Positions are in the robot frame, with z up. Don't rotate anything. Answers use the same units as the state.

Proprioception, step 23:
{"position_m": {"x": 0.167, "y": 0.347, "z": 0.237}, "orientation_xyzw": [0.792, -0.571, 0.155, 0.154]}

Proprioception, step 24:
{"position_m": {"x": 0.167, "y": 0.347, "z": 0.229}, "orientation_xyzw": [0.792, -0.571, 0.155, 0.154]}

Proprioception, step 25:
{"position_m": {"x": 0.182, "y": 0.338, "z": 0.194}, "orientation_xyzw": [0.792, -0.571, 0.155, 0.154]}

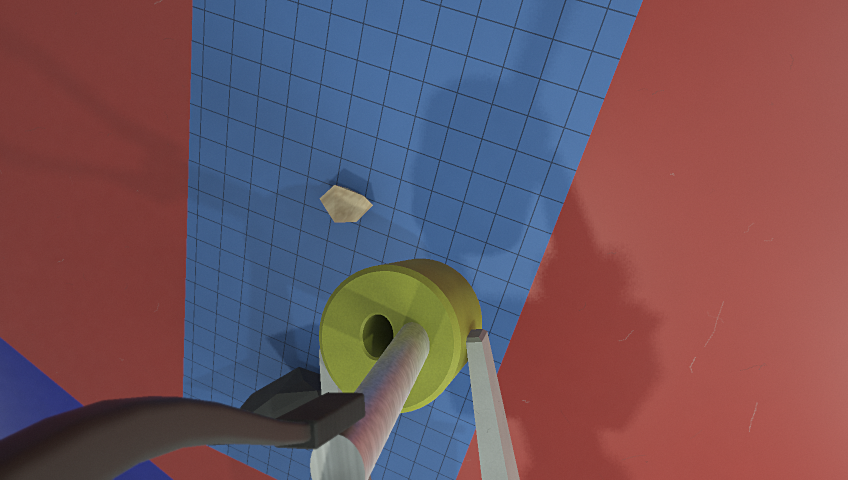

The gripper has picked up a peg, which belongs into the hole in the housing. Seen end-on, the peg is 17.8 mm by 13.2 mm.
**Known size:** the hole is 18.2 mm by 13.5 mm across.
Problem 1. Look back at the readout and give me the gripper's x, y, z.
{"x": 0.182, "y": 0.338, "z": 0.194}

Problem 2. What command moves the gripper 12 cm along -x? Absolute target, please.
{"x": 0.062, "y": 0.338, "z": 0.194}

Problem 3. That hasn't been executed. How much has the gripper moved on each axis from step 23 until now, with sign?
{"x": 0.015, "y": -0.009, "z": -0.043}
